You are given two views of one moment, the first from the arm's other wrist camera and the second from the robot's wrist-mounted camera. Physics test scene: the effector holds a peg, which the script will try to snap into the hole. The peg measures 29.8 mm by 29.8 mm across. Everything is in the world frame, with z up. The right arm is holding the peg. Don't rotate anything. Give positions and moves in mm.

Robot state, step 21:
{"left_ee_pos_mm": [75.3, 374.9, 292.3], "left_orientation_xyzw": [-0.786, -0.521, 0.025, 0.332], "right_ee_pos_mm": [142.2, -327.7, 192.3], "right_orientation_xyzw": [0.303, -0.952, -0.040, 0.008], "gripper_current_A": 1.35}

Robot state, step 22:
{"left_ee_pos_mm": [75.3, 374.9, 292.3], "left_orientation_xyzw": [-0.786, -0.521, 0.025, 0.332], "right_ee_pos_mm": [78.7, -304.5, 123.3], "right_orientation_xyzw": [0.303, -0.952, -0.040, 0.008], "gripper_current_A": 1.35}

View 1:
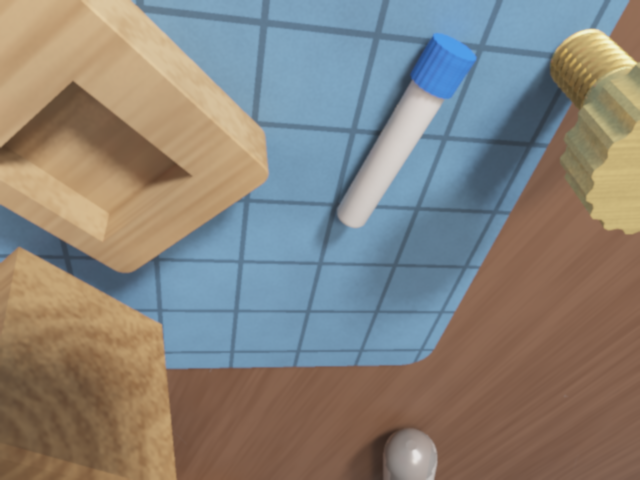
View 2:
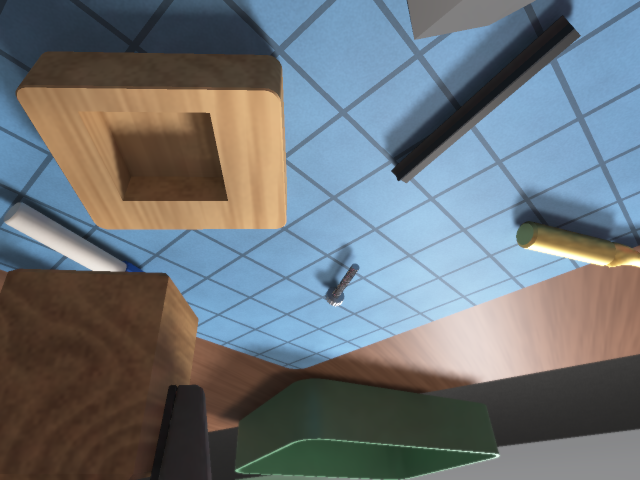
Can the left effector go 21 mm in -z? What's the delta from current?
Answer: [0.0, 0.0, -21.0]
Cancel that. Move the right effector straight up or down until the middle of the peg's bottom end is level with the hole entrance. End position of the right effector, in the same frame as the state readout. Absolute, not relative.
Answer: [78.7, -304.5, 77.7]
